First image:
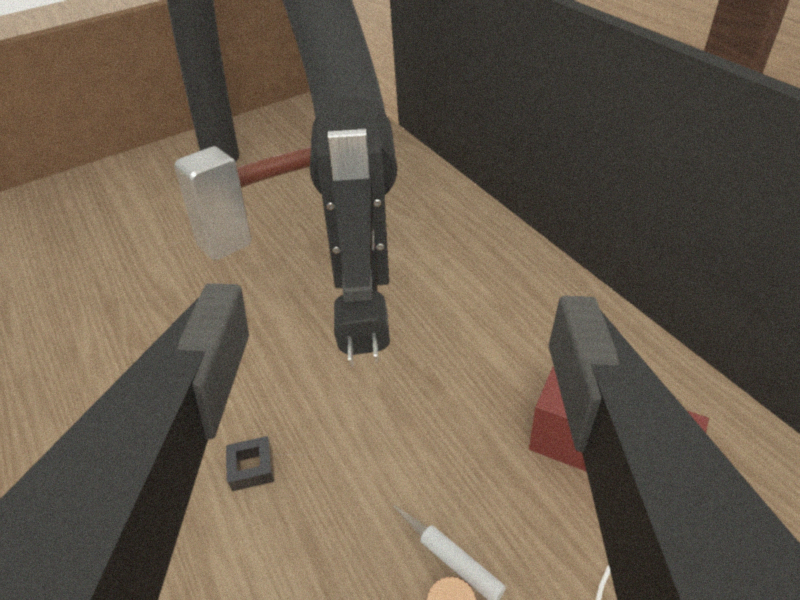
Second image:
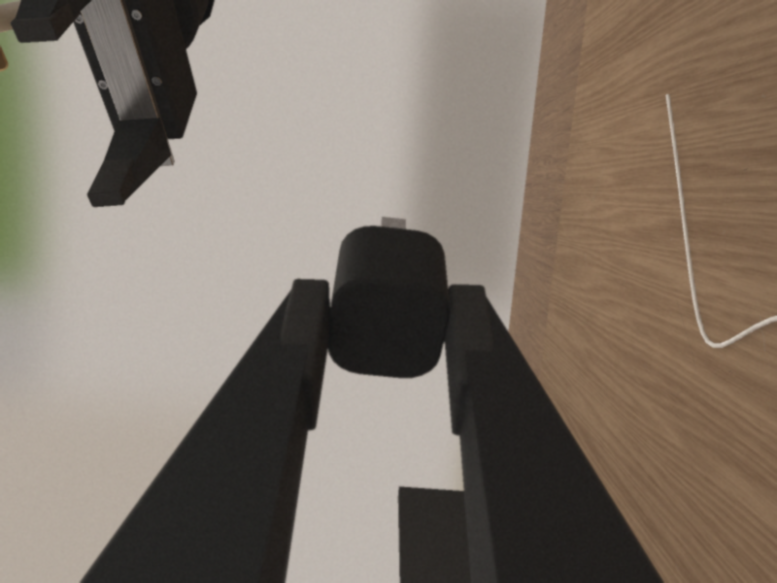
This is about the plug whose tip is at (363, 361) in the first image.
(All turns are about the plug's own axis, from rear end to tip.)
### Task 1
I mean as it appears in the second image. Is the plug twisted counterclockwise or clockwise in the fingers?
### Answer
clockwise
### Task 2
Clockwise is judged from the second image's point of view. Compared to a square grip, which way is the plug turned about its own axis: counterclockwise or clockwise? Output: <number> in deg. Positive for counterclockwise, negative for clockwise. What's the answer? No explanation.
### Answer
-5
